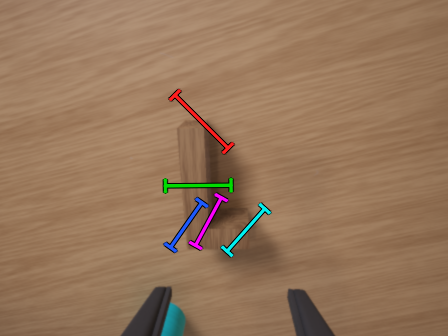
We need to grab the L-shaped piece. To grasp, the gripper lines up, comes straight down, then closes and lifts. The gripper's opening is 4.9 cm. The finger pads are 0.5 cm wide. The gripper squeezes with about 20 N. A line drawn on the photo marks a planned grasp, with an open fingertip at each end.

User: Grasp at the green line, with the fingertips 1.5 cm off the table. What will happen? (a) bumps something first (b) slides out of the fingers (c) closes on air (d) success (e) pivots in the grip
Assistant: d
